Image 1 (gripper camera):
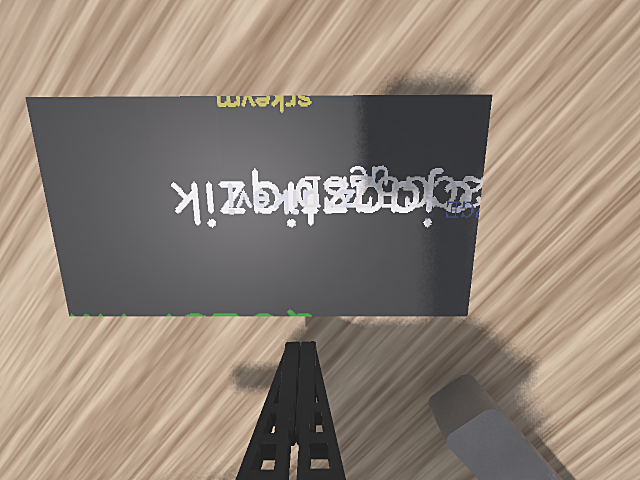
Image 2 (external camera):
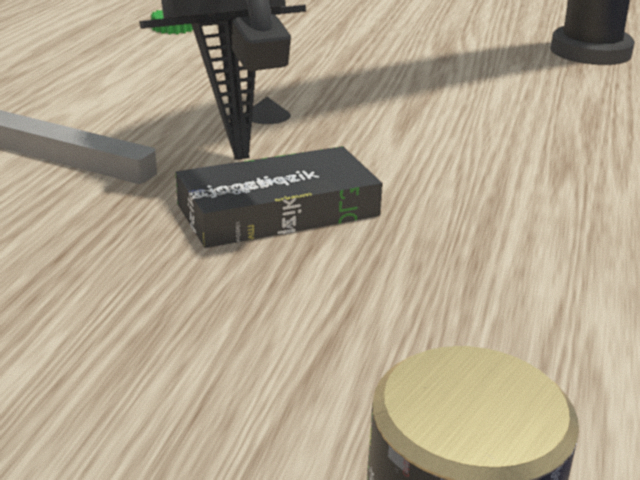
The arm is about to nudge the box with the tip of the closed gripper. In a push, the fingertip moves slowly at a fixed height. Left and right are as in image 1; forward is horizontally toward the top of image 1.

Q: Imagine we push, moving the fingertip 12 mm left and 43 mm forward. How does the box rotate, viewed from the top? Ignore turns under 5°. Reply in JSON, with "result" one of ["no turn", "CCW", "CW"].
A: {"result": "no turn"}

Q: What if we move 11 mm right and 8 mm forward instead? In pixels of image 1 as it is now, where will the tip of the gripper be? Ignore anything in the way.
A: (329, 329)
